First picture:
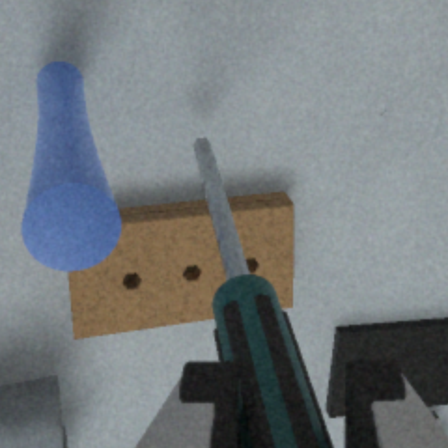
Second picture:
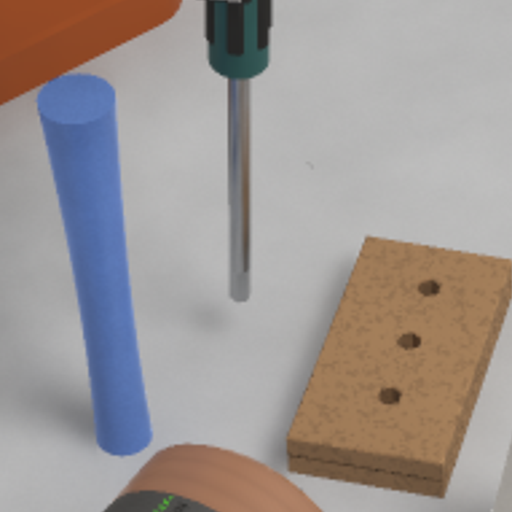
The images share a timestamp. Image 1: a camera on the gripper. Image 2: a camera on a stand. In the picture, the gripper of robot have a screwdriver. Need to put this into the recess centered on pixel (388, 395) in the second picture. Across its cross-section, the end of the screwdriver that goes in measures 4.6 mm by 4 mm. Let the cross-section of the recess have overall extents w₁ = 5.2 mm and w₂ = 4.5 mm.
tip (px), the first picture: [201, 144]
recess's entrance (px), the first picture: [131, 281]
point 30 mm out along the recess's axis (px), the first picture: [144, 340]
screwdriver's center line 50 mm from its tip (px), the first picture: [228, 242]
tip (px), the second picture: [240, 295]
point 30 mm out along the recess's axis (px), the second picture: [383, 290]
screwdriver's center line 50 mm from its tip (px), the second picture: [239, 133]
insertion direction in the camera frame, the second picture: [-0.05, 0.69, 0.72]
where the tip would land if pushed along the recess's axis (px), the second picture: [240, 300]
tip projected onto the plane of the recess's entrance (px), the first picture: [201, 142]
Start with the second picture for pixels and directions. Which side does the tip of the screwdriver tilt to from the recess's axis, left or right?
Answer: left
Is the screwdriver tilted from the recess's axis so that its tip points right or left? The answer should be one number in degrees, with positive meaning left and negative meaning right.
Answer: +4
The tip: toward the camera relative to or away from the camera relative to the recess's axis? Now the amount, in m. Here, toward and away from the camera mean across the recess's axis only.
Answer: away, 0.031 m
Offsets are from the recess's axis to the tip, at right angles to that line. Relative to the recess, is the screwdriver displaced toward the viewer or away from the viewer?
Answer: Away from the viewer
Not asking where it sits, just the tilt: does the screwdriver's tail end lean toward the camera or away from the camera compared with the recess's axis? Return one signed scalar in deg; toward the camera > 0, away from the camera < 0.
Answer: +6
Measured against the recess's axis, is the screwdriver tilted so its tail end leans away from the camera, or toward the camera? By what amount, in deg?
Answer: toward, 6°
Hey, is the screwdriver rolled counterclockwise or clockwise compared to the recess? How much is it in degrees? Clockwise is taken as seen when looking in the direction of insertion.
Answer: Unclear from this view: probably between 4° clockwise and 25° counterclockwise. A closer look or another angle would help.
